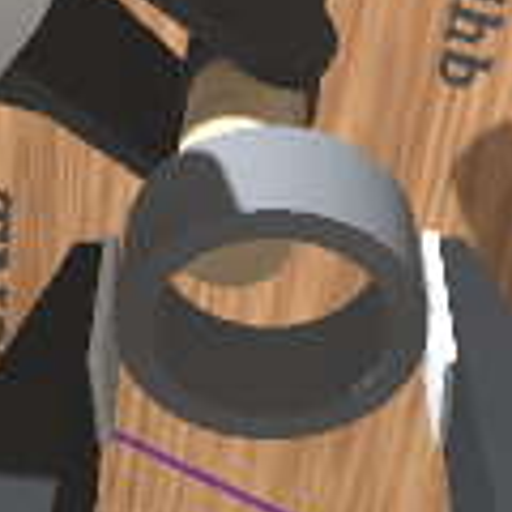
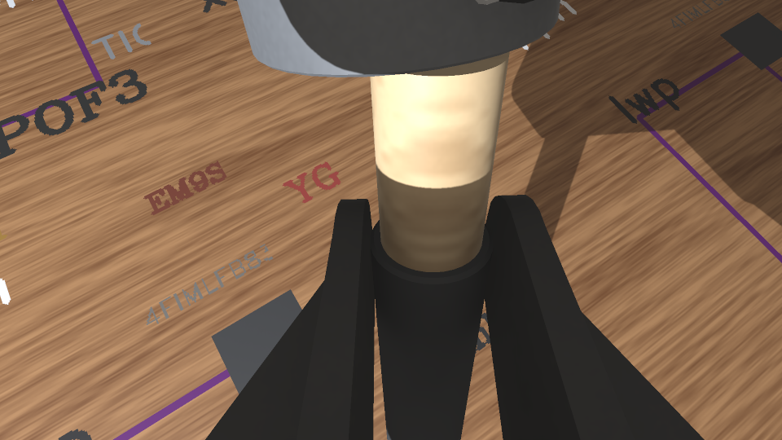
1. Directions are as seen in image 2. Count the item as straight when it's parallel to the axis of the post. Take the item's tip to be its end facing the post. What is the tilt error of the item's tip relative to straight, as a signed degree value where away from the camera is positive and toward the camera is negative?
-2°
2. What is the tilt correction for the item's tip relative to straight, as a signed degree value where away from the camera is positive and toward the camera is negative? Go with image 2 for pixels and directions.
+2°
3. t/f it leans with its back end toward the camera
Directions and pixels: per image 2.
false
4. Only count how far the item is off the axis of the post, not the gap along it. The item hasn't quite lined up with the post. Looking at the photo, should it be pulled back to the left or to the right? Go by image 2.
It should be pulled back to the right.
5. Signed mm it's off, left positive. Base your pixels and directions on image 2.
4.0 mm
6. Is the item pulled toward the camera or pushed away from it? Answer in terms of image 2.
pushed
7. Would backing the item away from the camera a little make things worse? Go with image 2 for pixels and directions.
Yes
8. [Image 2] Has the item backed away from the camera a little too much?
Yes
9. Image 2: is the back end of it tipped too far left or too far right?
left
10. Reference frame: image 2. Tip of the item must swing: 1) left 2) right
1
